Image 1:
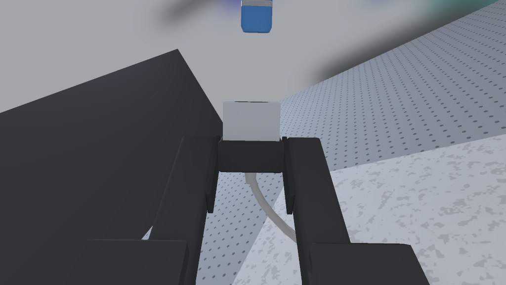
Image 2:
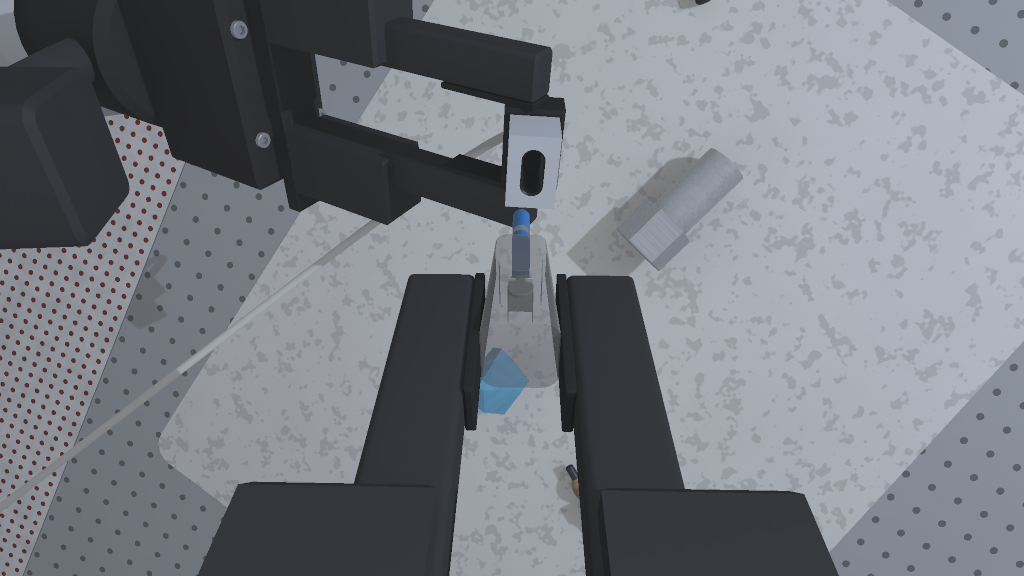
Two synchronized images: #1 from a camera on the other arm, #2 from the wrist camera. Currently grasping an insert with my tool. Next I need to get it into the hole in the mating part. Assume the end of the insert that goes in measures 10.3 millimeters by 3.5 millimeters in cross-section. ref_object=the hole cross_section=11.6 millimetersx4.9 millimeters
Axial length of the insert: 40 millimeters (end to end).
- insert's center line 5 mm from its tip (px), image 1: [256, 16]
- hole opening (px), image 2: [532, 173]
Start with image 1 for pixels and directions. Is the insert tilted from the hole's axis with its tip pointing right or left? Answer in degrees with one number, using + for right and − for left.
0.0
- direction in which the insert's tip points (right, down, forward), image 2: [0.02, -0.61, 0.79]
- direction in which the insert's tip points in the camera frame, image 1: [-0.02, 0.98, 0.18]
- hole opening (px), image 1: [251, 101]
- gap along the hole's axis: 23.1 mm
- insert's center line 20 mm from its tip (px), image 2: [520, 282]
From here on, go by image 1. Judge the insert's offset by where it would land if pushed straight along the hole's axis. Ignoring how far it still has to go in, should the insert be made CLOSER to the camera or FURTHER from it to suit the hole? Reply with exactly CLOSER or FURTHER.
FURTHER
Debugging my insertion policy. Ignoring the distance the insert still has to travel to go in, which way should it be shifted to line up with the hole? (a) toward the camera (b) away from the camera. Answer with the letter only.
b
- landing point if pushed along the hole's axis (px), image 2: [521, 177]
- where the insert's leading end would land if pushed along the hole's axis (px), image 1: [255, 102]
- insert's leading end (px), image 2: [521, 226]
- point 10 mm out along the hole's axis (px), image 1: [252, 73]
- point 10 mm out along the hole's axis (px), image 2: [532, 193]
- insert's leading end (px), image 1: [256, 32]
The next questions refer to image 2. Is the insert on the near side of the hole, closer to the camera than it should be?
No
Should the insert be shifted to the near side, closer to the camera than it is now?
Yes
